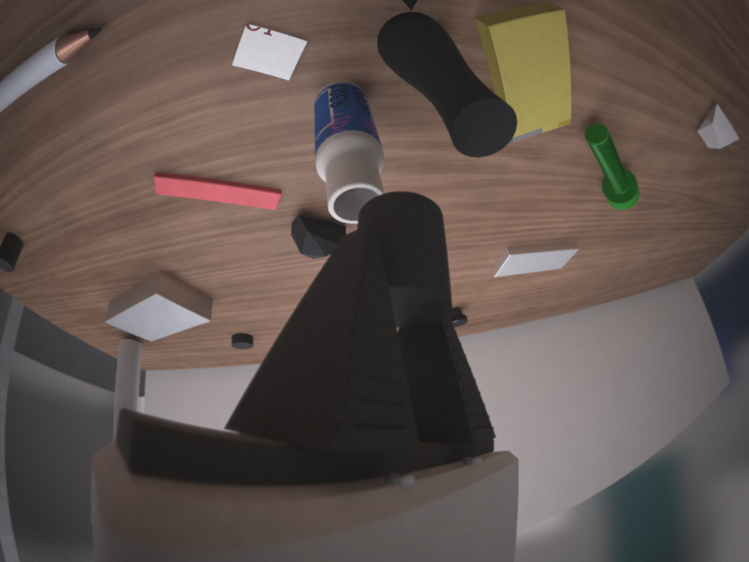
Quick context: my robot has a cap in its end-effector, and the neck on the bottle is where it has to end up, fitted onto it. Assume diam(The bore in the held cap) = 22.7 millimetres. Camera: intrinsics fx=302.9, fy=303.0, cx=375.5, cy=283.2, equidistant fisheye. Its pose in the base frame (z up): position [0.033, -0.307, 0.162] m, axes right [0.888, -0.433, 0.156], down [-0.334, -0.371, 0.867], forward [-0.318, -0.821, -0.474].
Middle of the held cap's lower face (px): (400, 220)
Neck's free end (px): (357, 205)
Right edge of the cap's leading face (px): (443, 218)
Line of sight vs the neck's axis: 46.5 degrees
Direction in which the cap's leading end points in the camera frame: [0.04, -0.88, 0.47]
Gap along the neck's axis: 18.2 mm
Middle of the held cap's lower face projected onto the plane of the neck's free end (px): (389, 182)
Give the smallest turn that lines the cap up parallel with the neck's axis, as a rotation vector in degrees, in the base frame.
[4, 10, 0]
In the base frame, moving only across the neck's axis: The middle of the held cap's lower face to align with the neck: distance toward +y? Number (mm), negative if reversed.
-3.7
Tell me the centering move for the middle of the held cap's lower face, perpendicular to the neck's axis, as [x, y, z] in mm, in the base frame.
[-15.1, -3.7, 0.0]
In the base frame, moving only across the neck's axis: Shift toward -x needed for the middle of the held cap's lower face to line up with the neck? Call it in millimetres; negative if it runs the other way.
15.1
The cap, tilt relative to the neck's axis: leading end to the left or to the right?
Right
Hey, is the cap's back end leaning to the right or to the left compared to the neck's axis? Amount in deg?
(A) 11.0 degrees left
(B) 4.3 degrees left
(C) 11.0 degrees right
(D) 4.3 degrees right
A
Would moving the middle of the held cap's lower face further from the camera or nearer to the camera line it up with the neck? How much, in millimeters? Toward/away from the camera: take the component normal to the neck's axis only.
Further, 8.1 mm
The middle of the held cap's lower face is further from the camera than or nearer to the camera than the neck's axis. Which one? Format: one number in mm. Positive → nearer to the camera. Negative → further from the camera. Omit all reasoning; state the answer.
8.1
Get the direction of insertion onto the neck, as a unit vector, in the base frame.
[0.00, 0.00, -1.00]
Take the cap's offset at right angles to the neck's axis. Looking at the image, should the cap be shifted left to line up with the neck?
Yes
